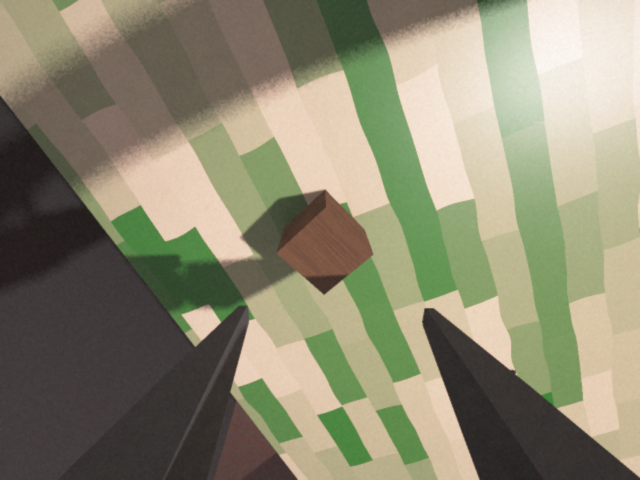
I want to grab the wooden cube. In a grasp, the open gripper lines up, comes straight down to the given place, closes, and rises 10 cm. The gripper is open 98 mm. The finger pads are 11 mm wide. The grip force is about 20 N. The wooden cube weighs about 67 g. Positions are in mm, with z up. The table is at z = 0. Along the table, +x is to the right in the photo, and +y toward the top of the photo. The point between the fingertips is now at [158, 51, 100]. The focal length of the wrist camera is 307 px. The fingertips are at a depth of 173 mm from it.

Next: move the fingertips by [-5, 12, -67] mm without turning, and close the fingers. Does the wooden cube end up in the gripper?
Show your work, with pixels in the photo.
Open fingertips: [259, 244] and [390, 246]
Their height above the table: 33 mm
Way in: clear.
The fingers overlap it by 15 mm from their tips.
Width at the pads: 67 mm
Once gripped, the pads press on it head-on.
Weight: about 67 g
Center of mass: [324, 240], 2 mm horizontally from the middle of where it's gripped
The pads can hold that.
Answer: Yes

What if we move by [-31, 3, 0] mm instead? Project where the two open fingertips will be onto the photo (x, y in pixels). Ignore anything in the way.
[192, 308] and [368, 310]

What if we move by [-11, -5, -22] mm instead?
[240, 298] and [394, 300]

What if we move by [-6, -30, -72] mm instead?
[263, 288] and [384, 289]

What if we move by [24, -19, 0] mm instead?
[292, 339] and [460, 341]
